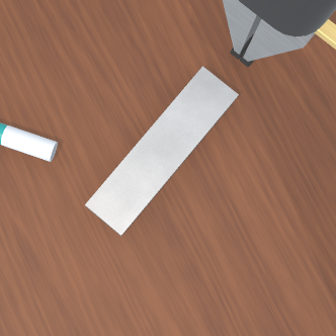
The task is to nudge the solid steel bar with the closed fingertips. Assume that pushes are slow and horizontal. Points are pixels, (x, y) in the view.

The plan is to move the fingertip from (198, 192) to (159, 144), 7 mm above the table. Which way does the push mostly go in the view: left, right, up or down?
up

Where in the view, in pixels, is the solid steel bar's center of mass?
(162, 150)

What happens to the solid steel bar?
It slides along with almost no turn.
